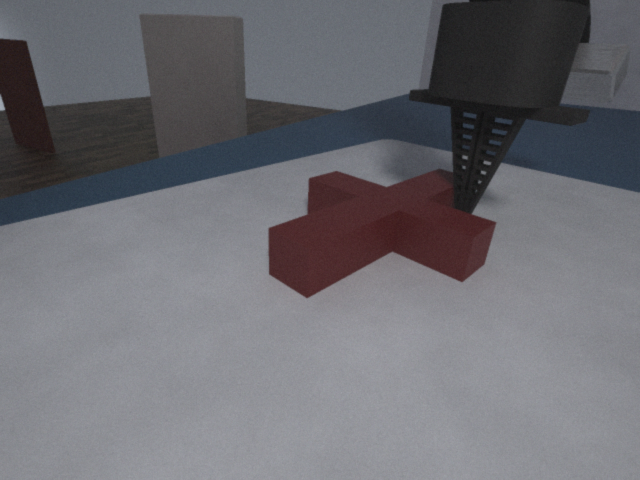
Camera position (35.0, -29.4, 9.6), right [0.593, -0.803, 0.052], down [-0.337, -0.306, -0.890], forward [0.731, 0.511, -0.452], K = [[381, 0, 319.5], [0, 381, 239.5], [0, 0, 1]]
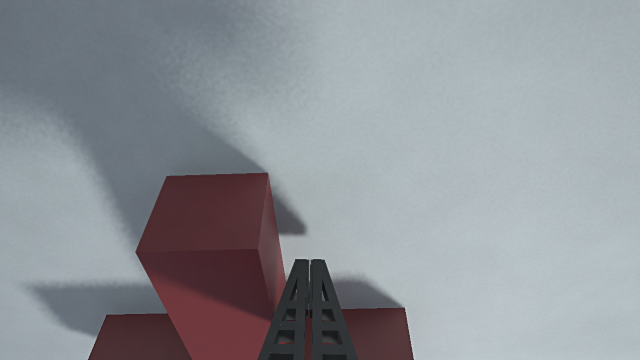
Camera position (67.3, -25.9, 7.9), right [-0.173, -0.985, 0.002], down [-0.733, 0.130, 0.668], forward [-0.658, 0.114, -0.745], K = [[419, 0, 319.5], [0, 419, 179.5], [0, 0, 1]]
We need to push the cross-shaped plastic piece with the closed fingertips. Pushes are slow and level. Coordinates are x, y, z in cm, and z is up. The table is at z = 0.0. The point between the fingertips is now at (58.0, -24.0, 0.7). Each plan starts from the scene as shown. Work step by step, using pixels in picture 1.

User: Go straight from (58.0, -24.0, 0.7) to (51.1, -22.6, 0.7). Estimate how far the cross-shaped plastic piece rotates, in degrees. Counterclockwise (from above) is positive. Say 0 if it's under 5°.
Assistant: Center of mass: (389, 217)
Path: (462, 215) to (391, 247)
Looking along the push, its line passes 1.8 cm left of the center of mass.
Pushing on the left turns it clockwise.
Answer: -20

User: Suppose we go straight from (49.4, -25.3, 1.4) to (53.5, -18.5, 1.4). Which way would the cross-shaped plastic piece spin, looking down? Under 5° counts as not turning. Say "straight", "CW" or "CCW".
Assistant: Center of mass: (389, 217)
Path: (432, 266) to (350, 201)
Looking along the push, its line passes 1.3 cm left of the center of mass.
Pushing on the left turns it clockwise.
Answer: CW

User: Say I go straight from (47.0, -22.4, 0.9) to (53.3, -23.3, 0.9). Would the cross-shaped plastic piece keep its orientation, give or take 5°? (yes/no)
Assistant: Center of mass: (389, 217)
Path: (345, 275) to (422, 233)
Looking along the push, its line passes 2.1 cm right of the center of mass.
Pushing on the right turns it counterclockwise.
Answer: no

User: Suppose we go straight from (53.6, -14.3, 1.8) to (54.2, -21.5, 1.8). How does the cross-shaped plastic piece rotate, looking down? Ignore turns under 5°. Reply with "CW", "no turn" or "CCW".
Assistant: Center of mass: (389, 217)
Path: (296, 178) to (401, 204)
Looking along the push, its line passes 0.7 cm left of the center of mass.
Pushing on the left turns it clockwise.
Answer: CW

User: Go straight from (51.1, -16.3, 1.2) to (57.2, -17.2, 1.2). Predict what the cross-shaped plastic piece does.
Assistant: Center of mass: (389, 217)
Path: (295, 207) to (361, 185)
Looking along the push, its line passes 4.5 cm left of the center of mass.
Pushing on the left turns it clockwise.
Answer: It slides, and turns clockwise by about 35° (seen from above).

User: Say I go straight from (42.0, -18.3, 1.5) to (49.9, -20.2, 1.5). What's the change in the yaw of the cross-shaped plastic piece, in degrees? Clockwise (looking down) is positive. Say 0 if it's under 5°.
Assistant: Center of mass: (389, 217)
Path: (182, 277) to (340, 226)
Looking along the push, its line passes 0.1 cm left of the center of mass.
That leaves almost no lever to turn it.
Answer: 0
